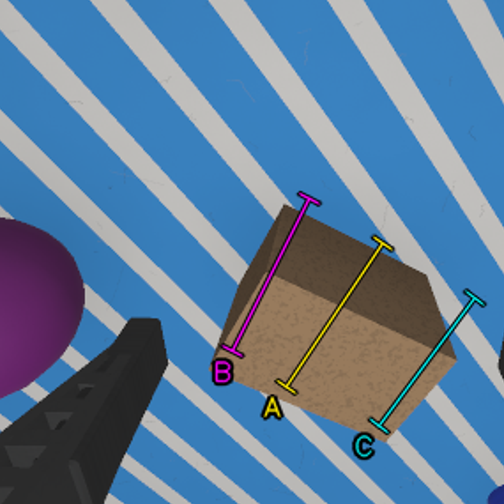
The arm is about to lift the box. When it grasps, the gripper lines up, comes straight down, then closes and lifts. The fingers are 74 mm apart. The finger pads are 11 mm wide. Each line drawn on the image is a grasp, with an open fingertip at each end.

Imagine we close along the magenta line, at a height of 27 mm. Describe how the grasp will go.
It's held firmly, and lifts cleanly.
